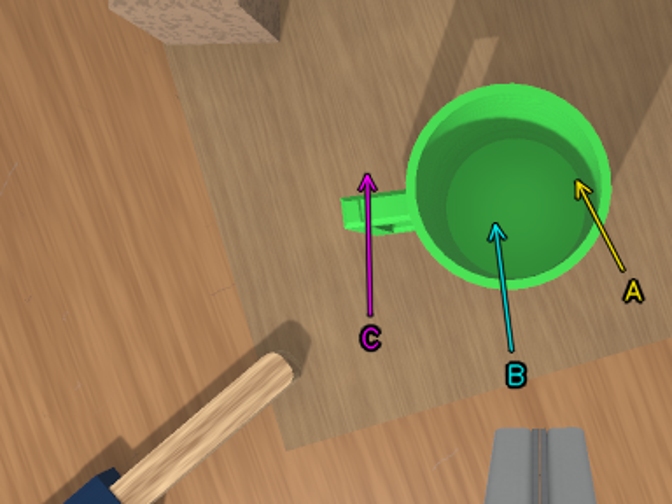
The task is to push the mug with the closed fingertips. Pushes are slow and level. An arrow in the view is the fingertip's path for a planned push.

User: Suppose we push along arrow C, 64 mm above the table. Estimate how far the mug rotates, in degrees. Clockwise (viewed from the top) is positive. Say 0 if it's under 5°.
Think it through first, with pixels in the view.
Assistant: The push goes from (370, 314) to (367, 175).
In the view, it goes mostly up.
The center of mass is at (498, 202). Projected to the push's height, it's at (494, 195).
The push's line passes left of the center of mass.
Pushing up, left of the center of mass, turns it clockwise.
Answer: 27
